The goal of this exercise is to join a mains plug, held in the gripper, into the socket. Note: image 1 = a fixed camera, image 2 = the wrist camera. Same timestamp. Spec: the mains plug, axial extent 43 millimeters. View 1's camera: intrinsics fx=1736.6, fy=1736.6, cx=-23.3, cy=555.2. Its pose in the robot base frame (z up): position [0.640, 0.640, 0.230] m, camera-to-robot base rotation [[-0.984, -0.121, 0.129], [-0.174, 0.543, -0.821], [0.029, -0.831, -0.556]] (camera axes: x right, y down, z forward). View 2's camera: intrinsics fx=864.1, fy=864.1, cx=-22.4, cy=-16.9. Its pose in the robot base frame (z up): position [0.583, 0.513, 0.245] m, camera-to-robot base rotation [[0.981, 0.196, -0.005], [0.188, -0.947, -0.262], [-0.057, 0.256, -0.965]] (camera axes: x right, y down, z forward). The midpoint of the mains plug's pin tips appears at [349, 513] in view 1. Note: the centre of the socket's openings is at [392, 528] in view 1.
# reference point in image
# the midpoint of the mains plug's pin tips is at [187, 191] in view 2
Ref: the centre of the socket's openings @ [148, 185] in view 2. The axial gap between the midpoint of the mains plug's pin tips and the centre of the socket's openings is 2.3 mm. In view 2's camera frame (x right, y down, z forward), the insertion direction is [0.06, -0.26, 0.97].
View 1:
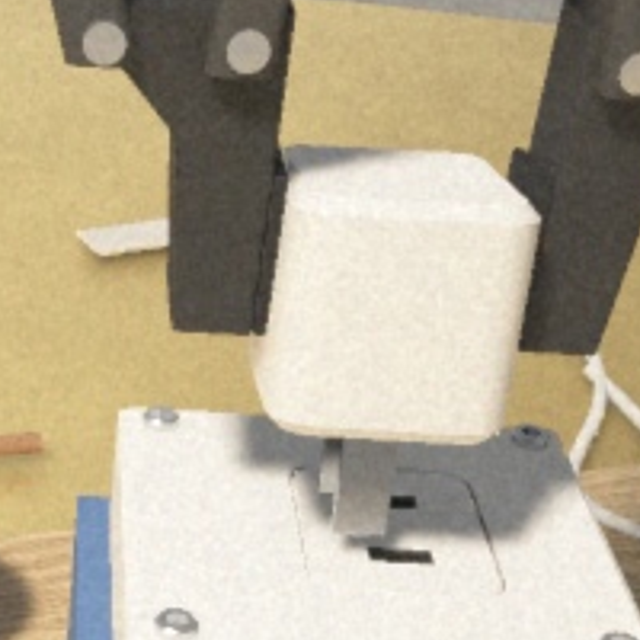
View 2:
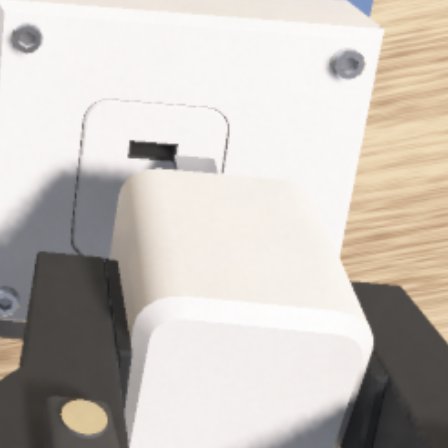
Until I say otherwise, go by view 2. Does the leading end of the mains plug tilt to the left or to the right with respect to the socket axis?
right
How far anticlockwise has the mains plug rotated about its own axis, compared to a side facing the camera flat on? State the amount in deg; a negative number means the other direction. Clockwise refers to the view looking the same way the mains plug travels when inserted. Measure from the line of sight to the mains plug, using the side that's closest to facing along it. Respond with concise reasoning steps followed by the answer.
Across its leading end, its midline runs from [167, 189] to [206, 192]
Square to the camera, that would run from [168, 194] to [206, 187]
So it's rolled about 19° clockwise
=> -19
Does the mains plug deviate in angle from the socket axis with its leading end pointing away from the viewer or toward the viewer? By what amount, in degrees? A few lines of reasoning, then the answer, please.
If it were straight, the mains plug would be seen about 30° from end-on
It's seen about 38° from end-on
Its back end leans 38 - 30 = 8° away from the viewer, so its leading end points toward the viewer
=> toward, 8°
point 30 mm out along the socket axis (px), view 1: [434, 311]
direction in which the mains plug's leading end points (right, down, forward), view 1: [-0.05, 0.91, 0.41]
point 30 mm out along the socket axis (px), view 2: [178, 294]
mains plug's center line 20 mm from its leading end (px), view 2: [207, 278]
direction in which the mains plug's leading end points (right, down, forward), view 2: [0.08, -0.41, 0.91]
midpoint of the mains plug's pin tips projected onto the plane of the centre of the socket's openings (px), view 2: [184, 184]
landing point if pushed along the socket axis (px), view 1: [346, 529]
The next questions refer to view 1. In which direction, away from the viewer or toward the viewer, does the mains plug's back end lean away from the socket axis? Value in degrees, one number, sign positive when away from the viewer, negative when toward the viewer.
9
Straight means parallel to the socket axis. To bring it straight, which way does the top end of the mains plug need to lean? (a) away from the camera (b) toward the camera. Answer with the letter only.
b
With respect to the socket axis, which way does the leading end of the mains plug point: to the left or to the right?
right
